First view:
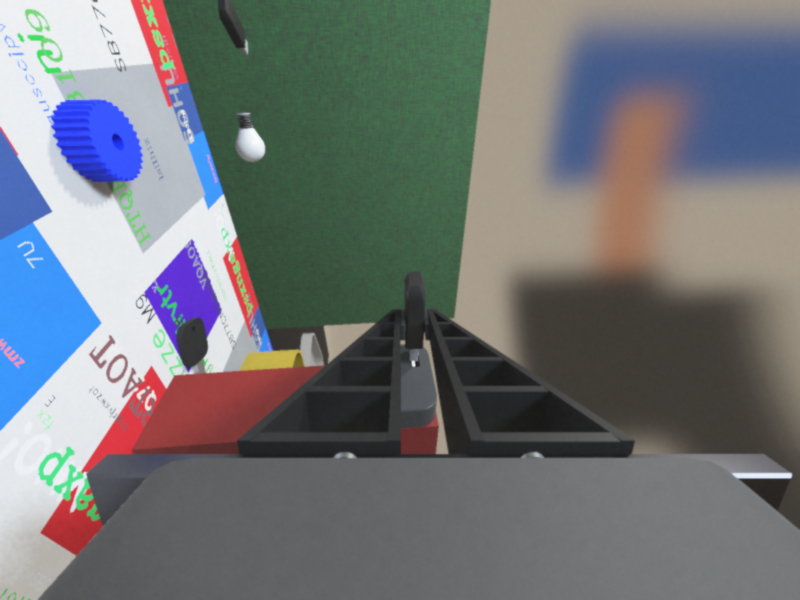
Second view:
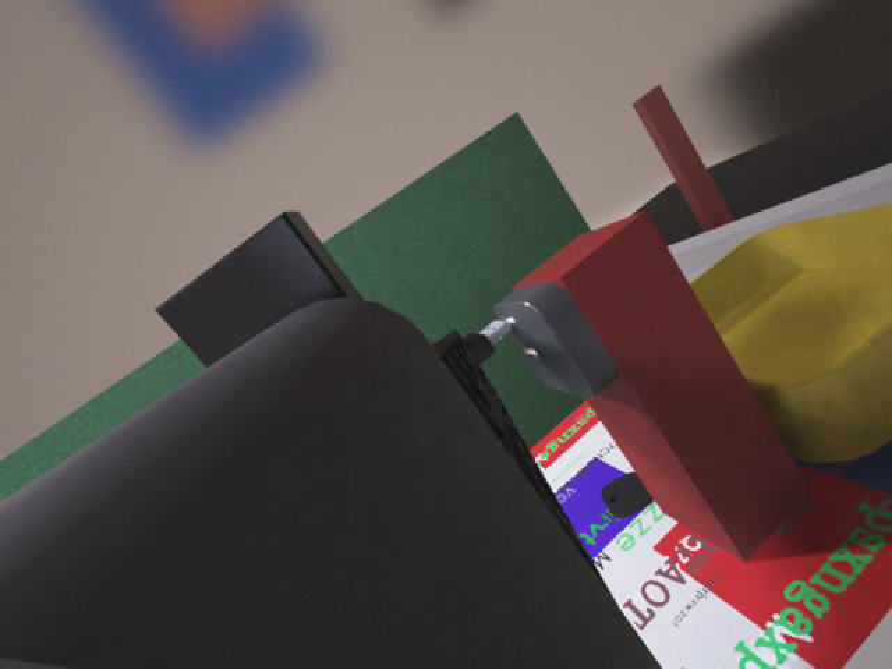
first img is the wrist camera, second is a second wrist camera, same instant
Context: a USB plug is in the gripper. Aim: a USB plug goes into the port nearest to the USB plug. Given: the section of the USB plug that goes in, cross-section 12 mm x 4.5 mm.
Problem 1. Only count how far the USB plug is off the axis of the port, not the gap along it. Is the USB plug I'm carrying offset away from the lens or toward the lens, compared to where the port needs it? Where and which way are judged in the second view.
It's offset away from the lens.

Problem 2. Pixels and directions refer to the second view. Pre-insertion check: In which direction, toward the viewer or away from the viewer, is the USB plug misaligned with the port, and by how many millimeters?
Away from the viewer, 2.0 mm

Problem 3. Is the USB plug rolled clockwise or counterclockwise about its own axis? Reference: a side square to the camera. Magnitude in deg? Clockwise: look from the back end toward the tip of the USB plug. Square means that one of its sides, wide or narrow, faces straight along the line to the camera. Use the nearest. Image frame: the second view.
Clockwise, 19°

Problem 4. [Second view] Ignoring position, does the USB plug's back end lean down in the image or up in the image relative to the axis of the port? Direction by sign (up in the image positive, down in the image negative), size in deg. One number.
-1
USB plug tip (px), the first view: (413, 352)
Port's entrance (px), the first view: (414, 358)
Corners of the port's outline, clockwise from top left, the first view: (408, 350), (417, 350), (420, 366), (411, 367)
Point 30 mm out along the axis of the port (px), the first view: (415, 315)
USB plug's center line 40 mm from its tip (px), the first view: (414, 295)
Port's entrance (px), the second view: (508, 320)
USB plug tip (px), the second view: (503, 324)
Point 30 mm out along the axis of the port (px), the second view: (455, 363)
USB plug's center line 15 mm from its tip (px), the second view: (478, 345)
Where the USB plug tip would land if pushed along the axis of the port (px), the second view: (507, 321)
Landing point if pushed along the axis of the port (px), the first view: (413, 355)

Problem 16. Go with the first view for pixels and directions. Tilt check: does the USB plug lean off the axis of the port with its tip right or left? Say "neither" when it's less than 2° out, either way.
neither
